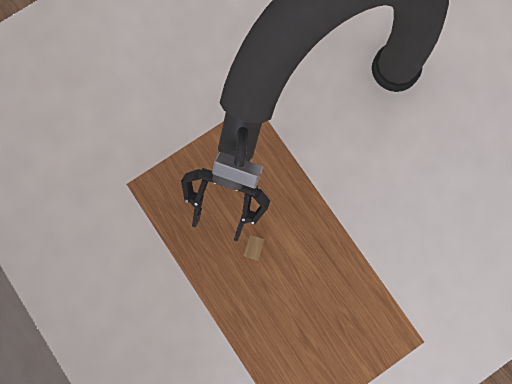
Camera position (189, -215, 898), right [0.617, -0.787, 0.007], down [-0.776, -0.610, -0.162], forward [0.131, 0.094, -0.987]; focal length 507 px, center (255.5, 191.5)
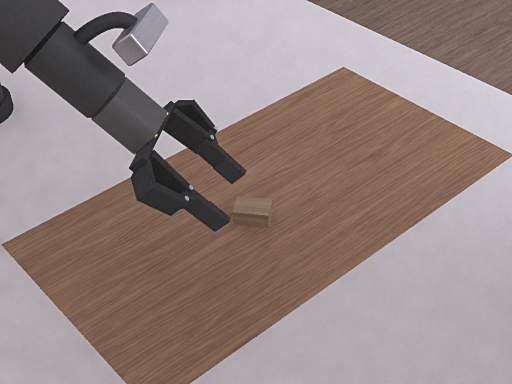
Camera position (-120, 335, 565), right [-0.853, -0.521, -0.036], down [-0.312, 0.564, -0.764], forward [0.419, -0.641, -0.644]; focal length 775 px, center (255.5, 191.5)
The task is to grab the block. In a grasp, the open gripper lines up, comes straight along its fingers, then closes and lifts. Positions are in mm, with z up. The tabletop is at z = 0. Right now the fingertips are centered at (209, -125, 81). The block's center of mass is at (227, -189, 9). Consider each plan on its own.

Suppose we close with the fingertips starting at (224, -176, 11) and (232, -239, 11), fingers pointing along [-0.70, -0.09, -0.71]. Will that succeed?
No

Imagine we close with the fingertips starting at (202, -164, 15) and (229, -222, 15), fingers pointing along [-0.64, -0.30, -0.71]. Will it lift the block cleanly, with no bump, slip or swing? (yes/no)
yes

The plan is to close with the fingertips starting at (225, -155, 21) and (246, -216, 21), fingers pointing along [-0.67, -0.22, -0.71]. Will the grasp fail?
No
